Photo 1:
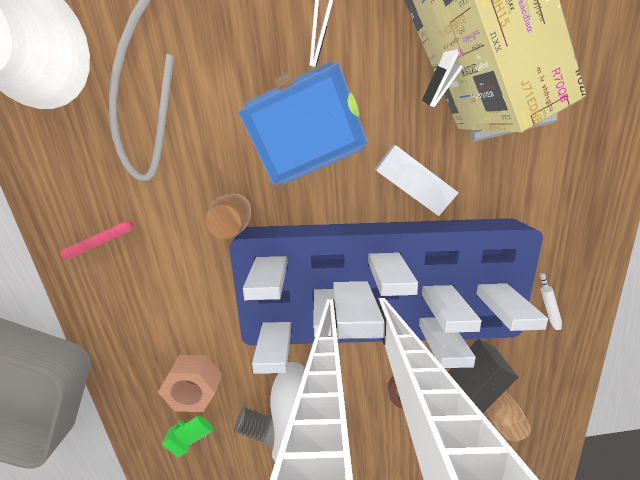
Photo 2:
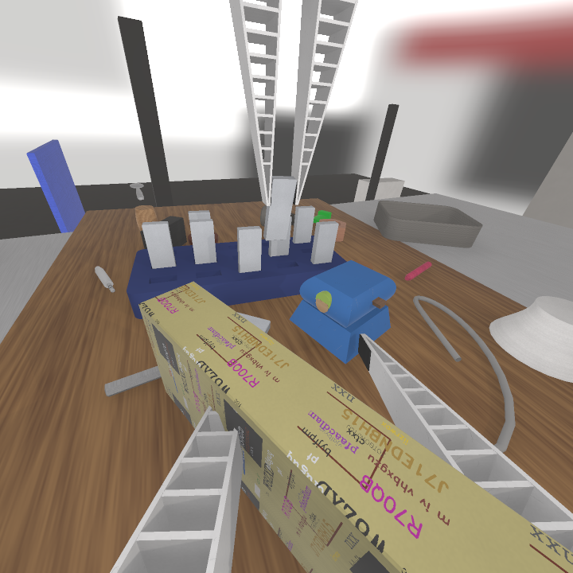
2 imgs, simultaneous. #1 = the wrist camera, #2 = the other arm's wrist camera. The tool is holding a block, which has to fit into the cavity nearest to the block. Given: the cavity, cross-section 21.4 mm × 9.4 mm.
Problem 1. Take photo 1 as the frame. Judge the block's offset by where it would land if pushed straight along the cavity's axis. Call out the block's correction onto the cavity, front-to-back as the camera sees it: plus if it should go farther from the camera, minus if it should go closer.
-6.6 mm
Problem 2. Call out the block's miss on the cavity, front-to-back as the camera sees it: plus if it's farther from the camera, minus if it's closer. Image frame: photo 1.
+6.6 mm
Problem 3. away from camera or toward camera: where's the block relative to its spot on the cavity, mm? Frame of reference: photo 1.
away from camera, 6.6 mm
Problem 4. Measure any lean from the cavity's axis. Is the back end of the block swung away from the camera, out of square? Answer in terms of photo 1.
No
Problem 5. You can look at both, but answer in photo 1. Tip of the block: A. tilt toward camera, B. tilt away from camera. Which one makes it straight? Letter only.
A
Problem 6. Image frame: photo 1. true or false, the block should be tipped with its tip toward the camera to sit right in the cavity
true
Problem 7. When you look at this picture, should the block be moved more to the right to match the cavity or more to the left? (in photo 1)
left
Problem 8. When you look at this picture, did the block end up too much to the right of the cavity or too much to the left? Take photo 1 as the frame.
right
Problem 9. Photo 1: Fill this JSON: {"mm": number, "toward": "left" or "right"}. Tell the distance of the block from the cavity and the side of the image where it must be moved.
{"mm": 11.3, "toward": "left"}
